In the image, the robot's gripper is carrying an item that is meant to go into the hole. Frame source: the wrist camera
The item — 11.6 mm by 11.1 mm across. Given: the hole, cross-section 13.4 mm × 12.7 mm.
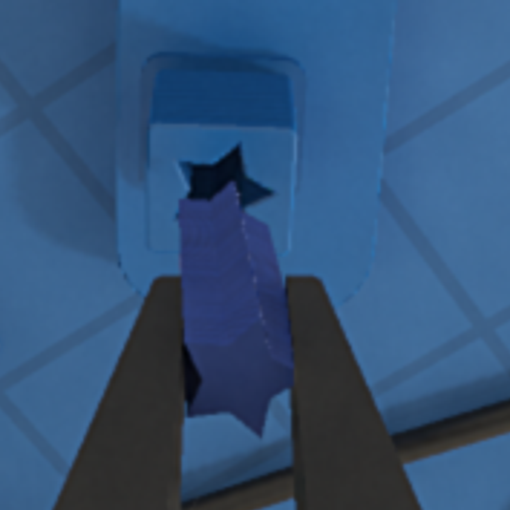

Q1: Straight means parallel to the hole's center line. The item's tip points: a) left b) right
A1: a
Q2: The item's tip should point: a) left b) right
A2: b
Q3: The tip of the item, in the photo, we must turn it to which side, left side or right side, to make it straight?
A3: right
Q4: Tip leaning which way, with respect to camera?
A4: Away from the camera.
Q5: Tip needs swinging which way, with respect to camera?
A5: Toward the camera.
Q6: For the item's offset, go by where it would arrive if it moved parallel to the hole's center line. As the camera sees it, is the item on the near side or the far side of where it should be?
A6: the far side
